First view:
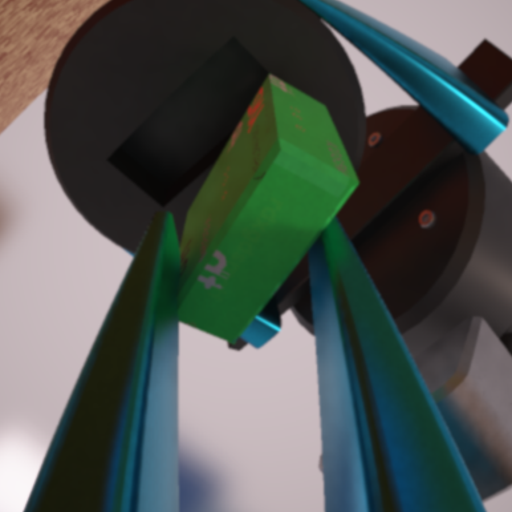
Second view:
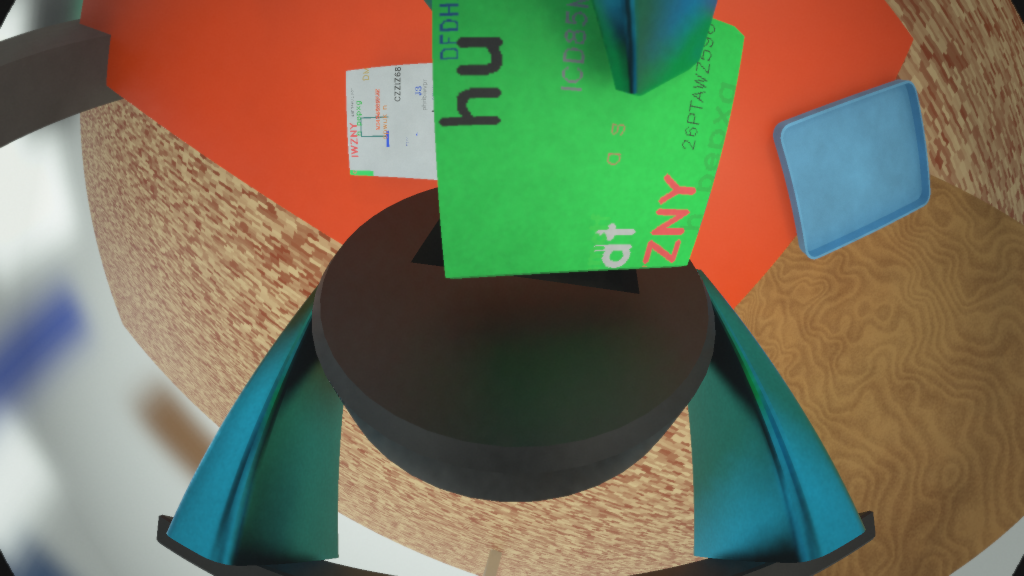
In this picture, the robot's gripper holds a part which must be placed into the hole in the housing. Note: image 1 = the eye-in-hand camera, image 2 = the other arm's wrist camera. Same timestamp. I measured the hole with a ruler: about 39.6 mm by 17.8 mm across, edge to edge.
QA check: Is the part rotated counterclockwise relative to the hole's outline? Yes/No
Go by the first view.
Yes
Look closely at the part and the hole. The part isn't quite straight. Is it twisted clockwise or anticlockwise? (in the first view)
anticlockwise
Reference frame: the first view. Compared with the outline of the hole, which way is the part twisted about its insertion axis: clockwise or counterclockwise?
It's twisted counterclockwise.
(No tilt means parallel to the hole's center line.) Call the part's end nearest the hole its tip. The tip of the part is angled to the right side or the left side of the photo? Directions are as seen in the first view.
It is angled to the right side.
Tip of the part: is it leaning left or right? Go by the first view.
Right.
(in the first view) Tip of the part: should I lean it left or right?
Left.
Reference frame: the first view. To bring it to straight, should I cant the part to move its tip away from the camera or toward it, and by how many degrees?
Tip toward the camera, 2°
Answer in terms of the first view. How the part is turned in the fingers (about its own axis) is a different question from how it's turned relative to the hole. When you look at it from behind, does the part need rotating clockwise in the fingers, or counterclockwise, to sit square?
counterclockwise
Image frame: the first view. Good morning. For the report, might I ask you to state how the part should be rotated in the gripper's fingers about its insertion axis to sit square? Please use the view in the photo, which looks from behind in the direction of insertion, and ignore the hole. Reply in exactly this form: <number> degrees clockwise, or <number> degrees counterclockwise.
31 degrees counterclockwise
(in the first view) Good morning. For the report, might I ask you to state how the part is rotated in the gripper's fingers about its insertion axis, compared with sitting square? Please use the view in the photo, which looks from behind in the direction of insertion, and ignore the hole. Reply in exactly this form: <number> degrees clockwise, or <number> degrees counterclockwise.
31 degrees clockwise
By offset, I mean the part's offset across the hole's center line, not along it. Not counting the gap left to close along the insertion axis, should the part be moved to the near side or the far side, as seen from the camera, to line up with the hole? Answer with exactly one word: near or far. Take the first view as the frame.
near
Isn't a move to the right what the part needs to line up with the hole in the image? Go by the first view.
No
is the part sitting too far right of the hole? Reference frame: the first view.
yes
